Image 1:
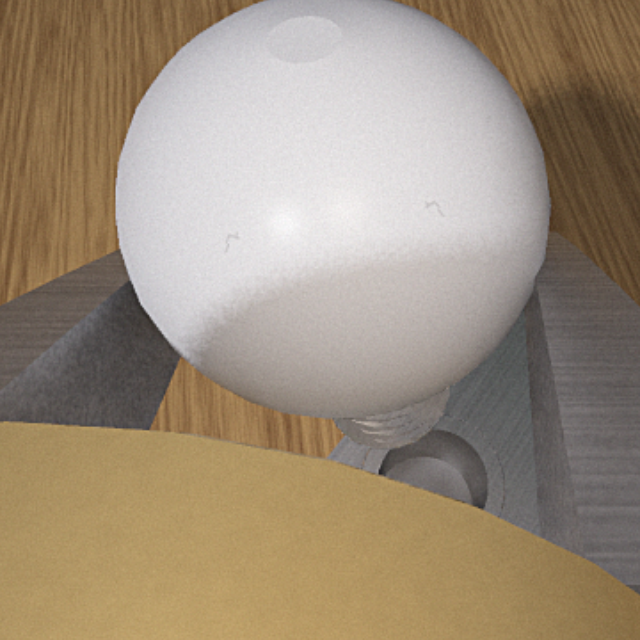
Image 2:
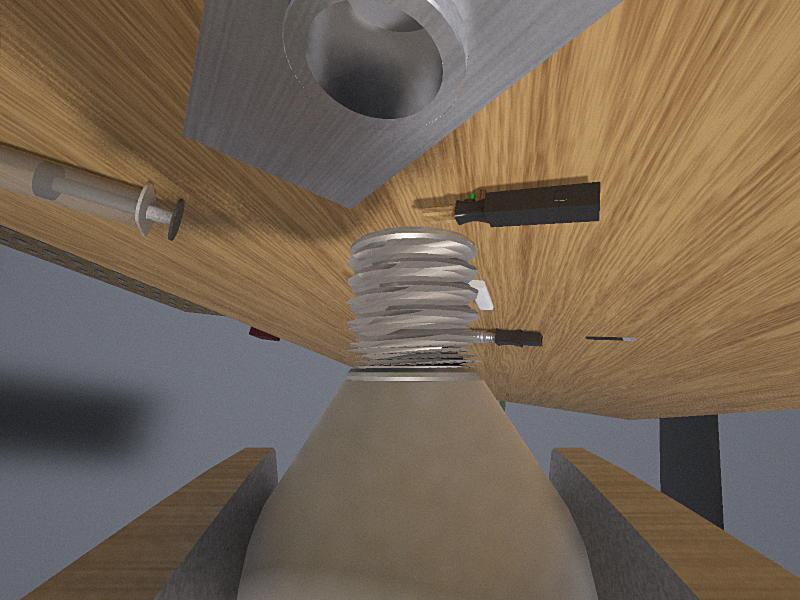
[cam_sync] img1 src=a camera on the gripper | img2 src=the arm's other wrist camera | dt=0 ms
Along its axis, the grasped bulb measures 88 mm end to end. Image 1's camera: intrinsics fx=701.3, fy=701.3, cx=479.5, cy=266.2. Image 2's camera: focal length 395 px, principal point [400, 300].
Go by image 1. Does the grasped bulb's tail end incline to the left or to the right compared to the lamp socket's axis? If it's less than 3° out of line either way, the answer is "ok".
left
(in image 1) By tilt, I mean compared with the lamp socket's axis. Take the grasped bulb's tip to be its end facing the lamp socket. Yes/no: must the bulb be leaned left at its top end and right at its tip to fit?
no
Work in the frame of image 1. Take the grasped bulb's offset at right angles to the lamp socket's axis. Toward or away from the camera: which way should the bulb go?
Toward the camera
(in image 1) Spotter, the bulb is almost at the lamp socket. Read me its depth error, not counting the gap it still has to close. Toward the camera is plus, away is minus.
-8 mm
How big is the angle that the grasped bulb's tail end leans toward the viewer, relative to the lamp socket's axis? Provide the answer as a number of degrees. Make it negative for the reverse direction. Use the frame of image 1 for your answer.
-3
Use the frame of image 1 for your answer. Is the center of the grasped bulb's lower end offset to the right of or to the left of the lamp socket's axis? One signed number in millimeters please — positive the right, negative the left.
-15
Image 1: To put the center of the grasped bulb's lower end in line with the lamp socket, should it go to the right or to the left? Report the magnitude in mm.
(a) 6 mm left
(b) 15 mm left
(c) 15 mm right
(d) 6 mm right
c
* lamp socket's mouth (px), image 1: [433, 484]
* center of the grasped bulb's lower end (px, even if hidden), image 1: [389, 393]
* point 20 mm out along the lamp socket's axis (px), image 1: [442, 462]
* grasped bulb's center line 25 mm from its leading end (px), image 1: [374, 333]
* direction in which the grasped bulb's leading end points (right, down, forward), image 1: [0.00, 0.58, 0.81]
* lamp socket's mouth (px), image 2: [374, 69]
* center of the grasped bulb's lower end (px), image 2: [412, 247]
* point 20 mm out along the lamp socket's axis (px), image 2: [354, 155]
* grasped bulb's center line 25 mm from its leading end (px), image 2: [413, 374]
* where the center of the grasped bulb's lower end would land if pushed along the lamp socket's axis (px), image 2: [434, 117]
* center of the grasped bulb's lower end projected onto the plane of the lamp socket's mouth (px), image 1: [383, 437]
